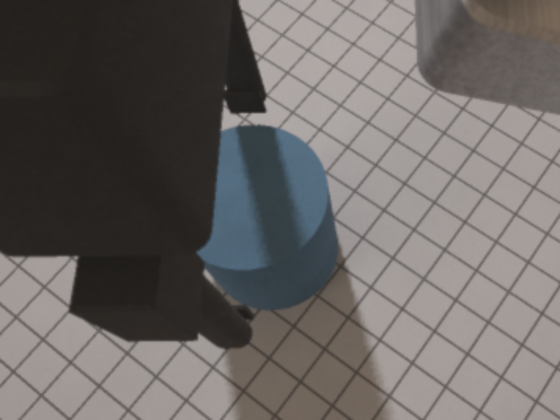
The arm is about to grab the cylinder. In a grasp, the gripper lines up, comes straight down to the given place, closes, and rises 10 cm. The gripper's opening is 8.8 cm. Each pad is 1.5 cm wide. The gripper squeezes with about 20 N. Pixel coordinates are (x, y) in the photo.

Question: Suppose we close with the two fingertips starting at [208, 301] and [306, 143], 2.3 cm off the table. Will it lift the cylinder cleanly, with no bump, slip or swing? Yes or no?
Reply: Yes
